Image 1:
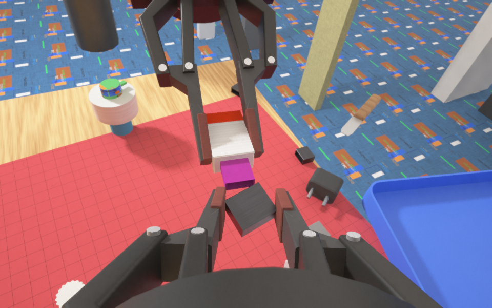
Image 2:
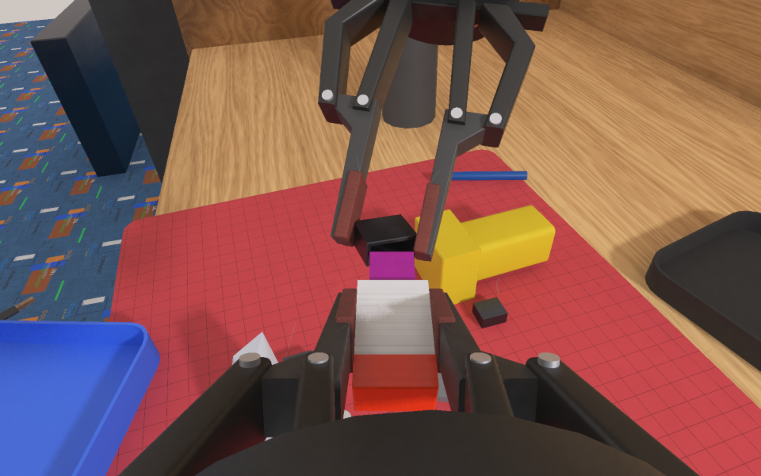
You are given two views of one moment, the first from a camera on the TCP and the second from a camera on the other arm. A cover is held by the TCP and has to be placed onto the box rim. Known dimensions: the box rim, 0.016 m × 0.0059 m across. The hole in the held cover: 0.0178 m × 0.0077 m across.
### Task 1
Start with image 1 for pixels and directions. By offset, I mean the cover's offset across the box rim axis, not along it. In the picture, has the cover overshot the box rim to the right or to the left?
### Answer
It has overshot to the left.

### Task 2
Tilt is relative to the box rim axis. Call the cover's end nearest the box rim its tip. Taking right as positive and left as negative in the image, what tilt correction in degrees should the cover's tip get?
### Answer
17°

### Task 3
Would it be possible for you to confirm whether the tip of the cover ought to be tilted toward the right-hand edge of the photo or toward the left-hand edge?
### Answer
It ought to be tilted toward the right-hand edge.

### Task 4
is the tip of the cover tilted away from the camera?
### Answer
no

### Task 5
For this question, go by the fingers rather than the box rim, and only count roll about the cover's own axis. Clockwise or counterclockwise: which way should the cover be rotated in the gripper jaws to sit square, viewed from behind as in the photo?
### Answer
Counterclockwise

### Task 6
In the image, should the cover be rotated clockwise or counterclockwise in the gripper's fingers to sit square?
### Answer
counterclockwise

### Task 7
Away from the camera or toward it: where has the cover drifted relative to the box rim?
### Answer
Away from it

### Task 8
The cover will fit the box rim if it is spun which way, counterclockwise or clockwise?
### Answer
clockwise

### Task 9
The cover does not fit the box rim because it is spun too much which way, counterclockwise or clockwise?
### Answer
counterclockwise

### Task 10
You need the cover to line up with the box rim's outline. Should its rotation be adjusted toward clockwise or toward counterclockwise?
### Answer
It should be adjusted toward clockwise.
